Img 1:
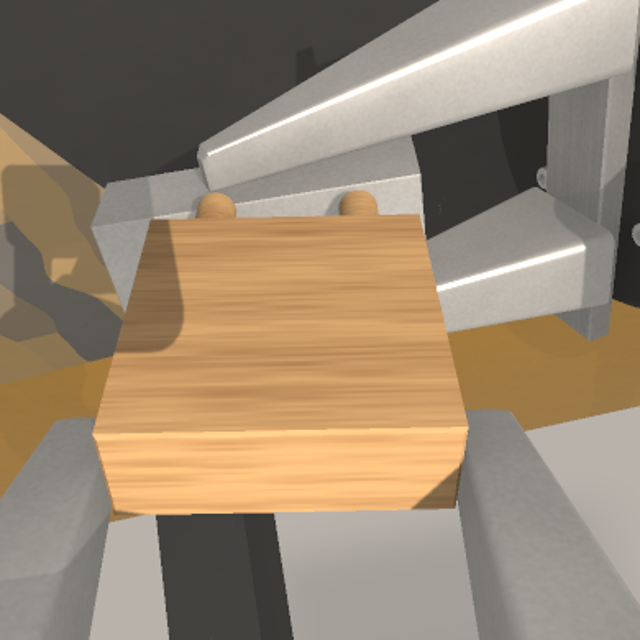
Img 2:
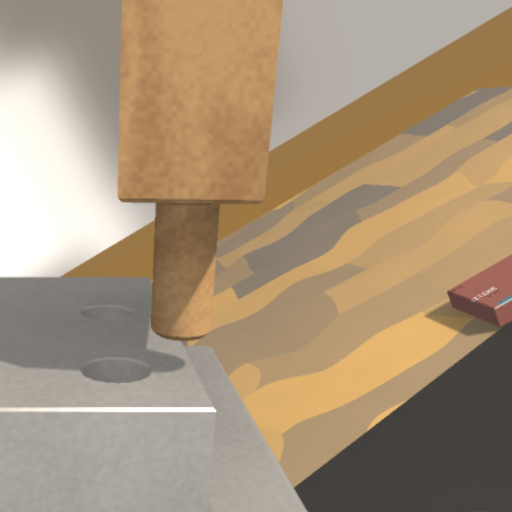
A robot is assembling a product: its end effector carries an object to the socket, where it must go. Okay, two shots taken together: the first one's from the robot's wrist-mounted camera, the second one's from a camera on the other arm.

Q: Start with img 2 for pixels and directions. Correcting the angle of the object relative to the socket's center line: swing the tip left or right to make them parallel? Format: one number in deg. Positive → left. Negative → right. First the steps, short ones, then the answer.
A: Tip at (180, 305)
30 mm back along its center line: (195, 31)
If it were straight, that would be at (195, 31)
The difference has a component of 0.0 px right
At about 9.59 px/mm, that's 0.0 / 9.59 = 0.0 mm
Its rear end leans asin(0.0 / 30) = 0° that way
So: 0
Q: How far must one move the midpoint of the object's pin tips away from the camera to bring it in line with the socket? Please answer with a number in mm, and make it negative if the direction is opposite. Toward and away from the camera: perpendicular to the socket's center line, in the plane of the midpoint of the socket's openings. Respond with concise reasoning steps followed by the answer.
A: Img 2: tip at (180, 305), socket at (110, 336)
Img 1: tip at (287, 207), socket at (299, 241)
Let g be the gap along the axis, d the offset away from img 2's camera, and s the offset to the right in img 2
s ≈ 8.3 mm
In img 2 it looks 3.9 mm out along the axis: 0.95 g + 0.31 d - 0.02 s = 3.9
In img 1 it looks -1.9 mm across the axis (right is positive): -1.0 d - 0.06 s = -1.9
Solving: g = 3.8 mm, d = 1.4 mm
So: -1.4
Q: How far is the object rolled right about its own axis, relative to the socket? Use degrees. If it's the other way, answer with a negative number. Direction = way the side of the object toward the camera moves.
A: -9
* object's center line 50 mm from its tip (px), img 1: (283, 419)
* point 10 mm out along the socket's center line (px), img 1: (299, 273)
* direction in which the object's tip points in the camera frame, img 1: [-0.01, -0.68, 0.73]
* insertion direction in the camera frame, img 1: [-0.01, -0.68, 0.73]
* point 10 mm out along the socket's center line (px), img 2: (111, 255)
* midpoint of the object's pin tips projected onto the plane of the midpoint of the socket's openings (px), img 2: (178, 335)
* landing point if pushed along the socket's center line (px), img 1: (287, 196)
